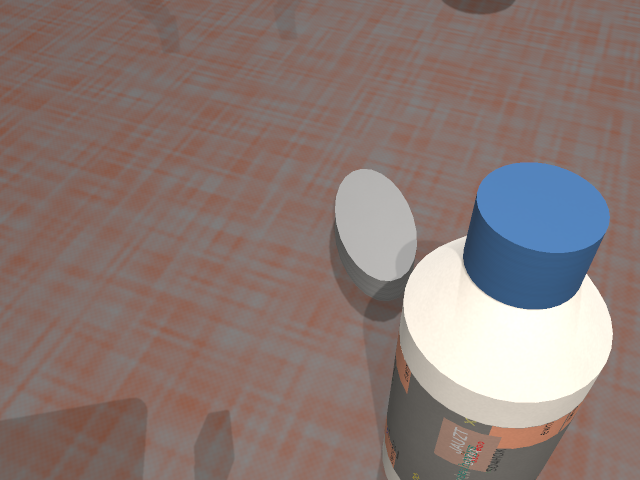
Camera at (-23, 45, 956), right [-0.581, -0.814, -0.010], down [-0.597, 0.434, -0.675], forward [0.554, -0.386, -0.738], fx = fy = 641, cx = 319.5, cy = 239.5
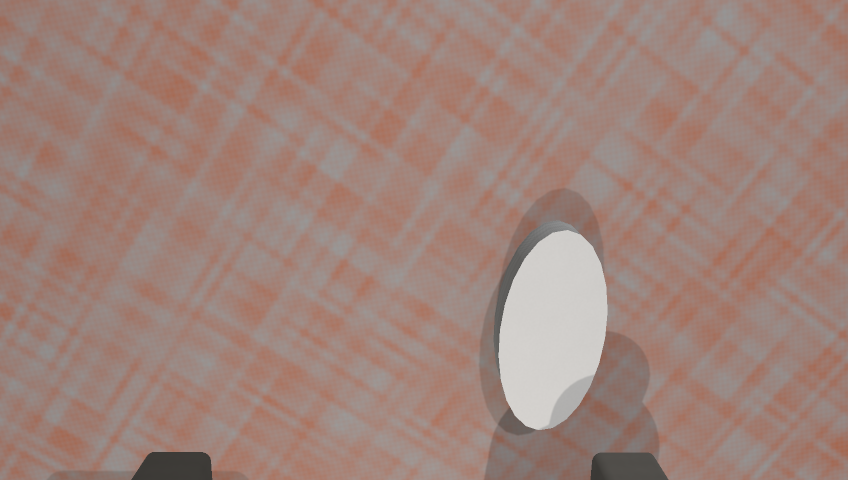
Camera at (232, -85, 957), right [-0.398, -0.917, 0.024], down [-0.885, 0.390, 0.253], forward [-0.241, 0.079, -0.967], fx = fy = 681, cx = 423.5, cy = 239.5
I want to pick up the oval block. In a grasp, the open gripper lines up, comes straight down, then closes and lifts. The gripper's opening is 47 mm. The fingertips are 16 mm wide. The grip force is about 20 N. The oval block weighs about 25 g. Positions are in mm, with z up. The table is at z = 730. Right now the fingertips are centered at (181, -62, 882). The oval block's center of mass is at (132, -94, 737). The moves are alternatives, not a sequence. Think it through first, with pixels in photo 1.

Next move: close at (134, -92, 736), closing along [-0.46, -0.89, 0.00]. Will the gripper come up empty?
Open fingertips: (318, 236) and (417, 225)
Their height above the table: 6 mm
Way in: clear.
The fingers overlap it by 8 mm from their tips.
Width at the pads: 35 mm
Once gripped, the pads press on it head-on.
Weight: about 25 g
Center of mass: (374, 230), 1 mm horizontally from the middle of where it's gripped
The pads can hold that.
Answer: No

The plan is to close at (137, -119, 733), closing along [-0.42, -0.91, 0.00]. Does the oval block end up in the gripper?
Open fingertips: (361, 214) and (453, 202)
Their height above the table: 3 mm
Way in: a finger hits the oval block at (350, 213).
Answer: No

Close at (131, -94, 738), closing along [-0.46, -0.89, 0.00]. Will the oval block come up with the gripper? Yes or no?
Open fingertips: (325, 235) and (424, 224)
Their height above the table: 8 mm
Way in: clear.
The fingers overlap it by 6 mm from their tips.
Width at the pads: 35 mm
Once gripped, the pads press on it head-on.
Weight: about 25 g
Center of mass: (374, 230), 0 mm horizontally from the middle of where it's gripped
The pads can hold that.
Answer: Yes

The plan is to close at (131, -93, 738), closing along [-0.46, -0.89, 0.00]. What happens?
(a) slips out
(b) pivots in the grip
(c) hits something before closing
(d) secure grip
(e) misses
Open fingertips: (323, 235) and (422, 224)
Their height above the table: 8 mm
Way in: clear.
The fingers overlap it by 6 mm from their tips.
Width at the pads: 35 mm
Once gripped, the pads press on it head-on.
Weight: about 25 g
Center of mass: (374, 230), 1 mm horizontally from the middle of where it's gripped
The pads can hold that.
Answer: d
